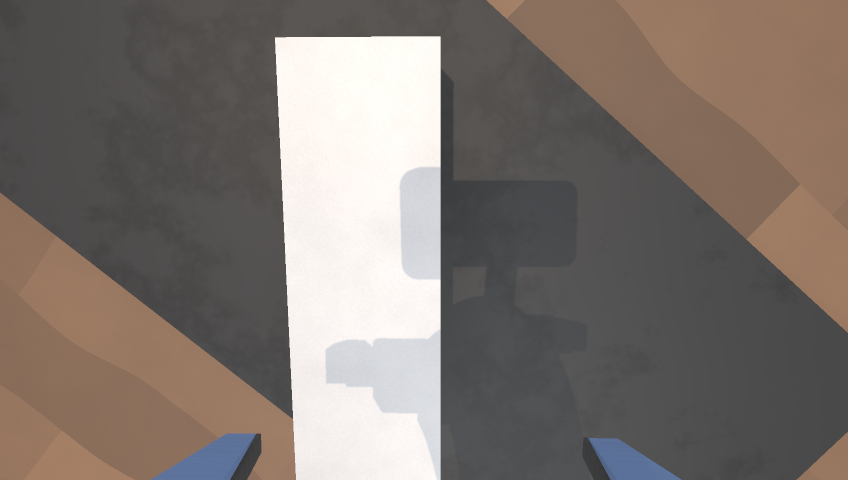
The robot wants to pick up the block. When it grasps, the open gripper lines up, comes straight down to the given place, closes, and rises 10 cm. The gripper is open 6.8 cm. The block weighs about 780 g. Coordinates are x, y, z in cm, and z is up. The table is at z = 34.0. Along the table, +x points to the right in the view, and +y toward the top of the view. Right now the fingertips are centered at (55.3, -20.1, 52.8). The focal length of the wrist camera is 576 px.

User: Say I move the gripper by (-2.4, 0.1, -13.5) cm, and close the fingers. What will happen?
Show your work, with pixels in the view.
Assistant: Open fingertips: (293, 282) and (447, 284)
Their height above the table: 5.4 cm
Way in: clear.
The fingers overlap it by 2.5 cm from their tips.
Width at the pads: 6.0 cm
Once gripped, the pads press on it head-on.
Weight: about 780 g
Center of mass: (372, 254), 1.1 cm horizontally from the middle of where it's gripped
The pads can hold that.
Answer: It's held firmly, and lifts cleanly.

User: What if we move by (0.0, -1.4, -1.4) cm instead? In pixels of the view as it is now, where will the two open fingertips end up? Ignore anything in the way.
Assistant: (280, 467) and (564, 471)

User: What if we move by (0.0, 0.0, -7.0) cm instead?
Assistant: (321, 332) and (525, 335)

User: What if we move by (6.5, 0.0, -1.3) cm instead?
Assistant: (555, 414) and (846, 418)

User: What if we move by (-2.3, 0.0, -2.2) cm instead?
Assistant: (194, 396) and (467, 400)

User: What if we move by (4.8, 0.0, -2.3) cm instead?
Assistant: (479, 395) and (751, 399)

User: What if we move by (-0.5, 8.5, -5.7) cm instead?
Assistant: (286, 61) and (525, 64)
